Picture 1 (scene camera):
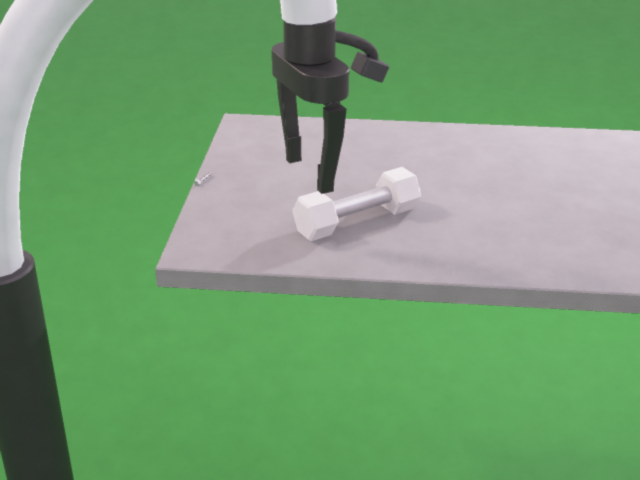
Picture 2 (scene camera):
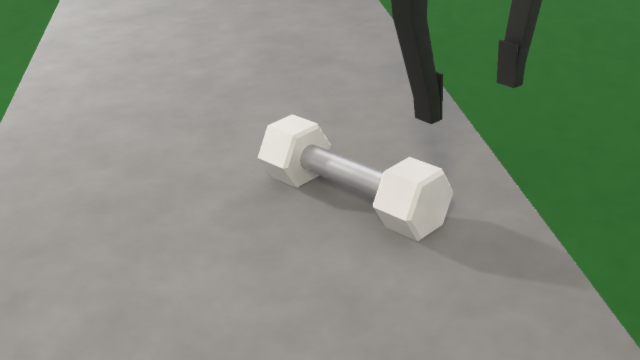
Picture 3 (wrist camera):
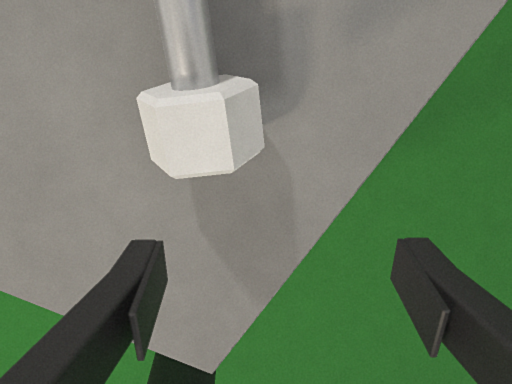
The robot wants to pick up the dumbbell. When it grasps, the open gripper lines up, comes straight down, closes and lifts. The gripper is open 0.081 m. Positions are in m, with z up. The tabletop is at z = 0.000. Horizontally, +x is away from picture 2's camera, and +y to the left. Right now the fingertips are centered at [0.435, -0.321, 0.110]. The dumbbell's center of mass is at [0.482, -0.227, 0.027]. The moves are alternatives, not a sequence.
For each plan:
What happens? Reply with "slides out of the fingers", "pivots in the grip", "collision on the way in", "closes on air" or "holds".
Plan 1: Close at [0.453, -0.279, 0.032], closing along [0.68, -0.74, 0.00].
collision on the way in
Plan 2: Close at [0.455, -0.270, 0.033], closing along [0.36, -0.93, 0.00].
slides out of the fingers
